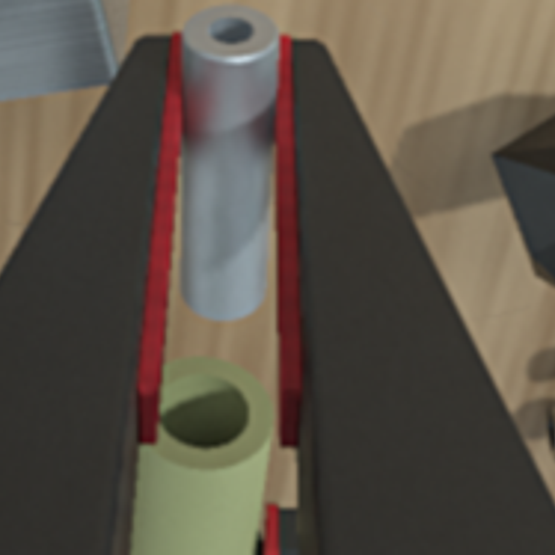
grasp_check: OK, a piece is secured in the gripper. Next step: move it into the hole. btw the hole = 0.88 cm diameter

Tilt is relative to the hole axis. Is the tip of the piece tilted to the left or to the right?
The tip is tilted to the right.

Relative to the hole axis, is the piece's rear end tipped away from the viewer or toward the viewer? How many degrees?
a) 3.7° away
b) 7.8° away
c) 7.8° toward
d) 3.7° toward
d

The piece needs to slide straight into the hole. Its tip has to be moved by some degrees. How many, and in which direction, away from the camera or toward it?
3.7 degrees, toward the camera.

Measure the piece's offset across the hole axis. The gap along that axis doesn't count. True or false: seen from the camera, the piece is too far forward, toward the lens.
True

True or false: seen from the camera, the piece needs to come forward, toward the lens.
False

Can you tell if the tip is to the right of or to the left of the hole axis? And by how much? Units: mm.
0.4 mm right

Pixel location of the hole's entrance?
(203, 410)

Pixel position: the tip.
(223, 286)

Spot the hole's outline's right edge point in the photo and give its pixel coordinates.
(249, 416)

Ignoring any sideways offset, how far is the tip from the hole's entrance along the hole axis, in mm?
18.2 mm

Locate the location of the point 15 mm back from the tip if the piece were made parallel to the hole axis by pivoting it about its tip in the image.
(240, 145)

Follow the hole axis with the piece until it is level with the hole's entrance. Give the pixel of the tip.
(204, 439)

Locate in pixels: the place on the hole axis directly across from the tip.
(221, 259)
